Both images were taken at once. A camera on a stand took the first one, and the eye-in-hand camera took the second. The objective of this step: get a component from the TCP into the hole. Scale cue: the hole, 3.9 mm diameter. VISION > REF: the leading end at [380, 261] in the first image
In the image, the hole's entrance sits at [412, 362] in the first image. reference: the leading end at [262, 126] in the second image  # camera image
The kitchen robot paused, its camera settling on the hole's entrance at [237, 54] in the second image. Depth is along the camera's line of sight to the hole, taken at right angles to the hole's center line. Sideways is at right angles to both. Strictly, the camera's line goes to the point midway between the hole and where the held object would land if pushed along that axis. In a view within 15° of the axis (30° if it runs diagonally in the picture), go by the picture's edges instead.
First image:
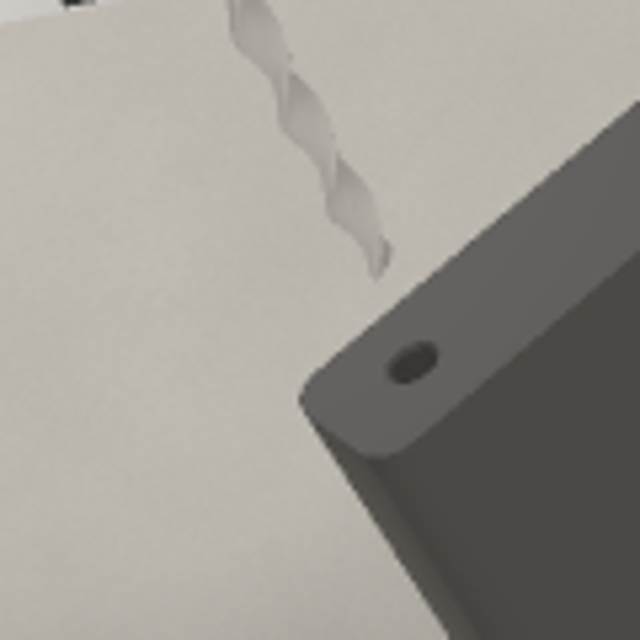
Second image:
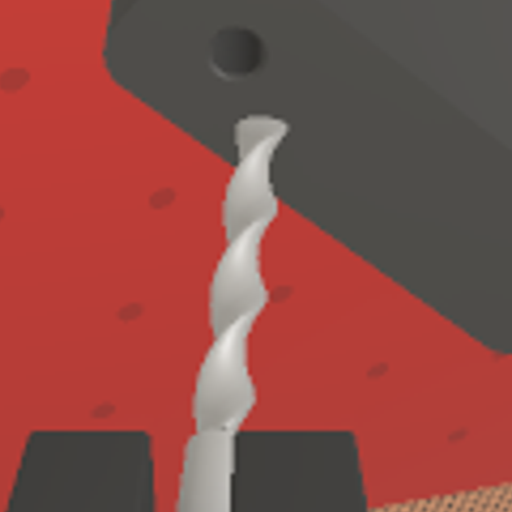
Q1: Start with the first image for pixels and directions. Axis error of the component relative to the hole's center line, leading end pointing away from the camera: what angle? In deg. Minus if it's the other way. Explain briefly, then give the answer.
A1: If it were straight, the component would be seen about 56° from end-on
It's seen about 49° from end-on
Its tail end leans 56 - 49 = 7° closer to the camera, so its leading end points farther from the camera
Final answer: 7
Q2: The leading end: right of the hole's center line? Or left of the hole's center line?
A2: Right
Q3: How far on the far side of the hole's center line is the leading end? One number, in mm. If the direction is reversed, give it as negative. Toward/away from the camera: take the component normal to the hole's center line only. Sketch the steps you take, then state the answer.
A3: The first image: leading end at [380, 261], hole at [412, 362]
The second image: leading end at [262, 126], hole at [237, 54]
Let g be the gap along the axis, d the offset away from the first image's camera, and s the offset to the right in the first image
s ≈ 2.0 mm
In the first image it looks 7.8 mm out along the axis: 0.82 g + 0.58 d = 7.8
In the second image it looks 5.0 mm out along the axis: 0.47 g - 0.56 d + 0.68 s = 5.0
Solving: g = 8.9 mm, d = 0.9 mm
Final answer: 0.9
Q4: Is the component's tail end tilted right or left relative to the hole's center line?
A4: Right
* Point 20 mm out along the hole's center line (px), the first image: [296, 176]
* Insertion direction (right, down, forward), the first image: [0.39, 0.63, 0.68]
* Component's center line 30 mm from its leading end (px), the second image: [221, 423]
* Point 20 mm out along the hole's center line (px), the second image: [229, 198]
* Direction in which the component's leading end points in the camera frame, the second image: [0.07, -0.71, 0.70]
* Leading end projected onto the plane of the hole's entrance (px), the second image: [264, 66]
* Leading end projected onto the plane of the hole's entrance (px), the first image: [430, 342]
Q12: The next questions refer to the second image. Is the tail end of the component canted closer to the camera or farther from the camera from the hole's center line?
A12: Farther
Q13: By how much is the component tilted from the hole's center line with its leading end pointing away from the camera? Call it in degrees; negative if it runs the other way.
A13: -6
